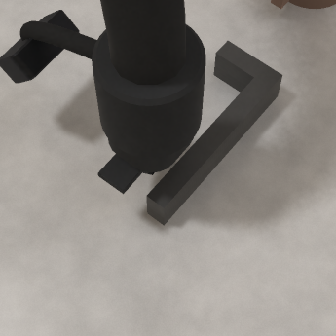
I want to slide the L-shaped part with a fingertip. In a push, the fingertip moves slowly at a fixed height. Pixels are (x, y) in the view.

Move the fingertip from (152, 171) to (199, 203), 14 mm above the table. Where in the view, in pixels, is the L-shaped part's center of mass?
(221, 127)

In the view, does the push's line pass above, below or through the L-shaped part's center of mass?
Below it

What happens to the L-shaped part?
It slides, and turns counterclockwise by about 20° (seen from above).
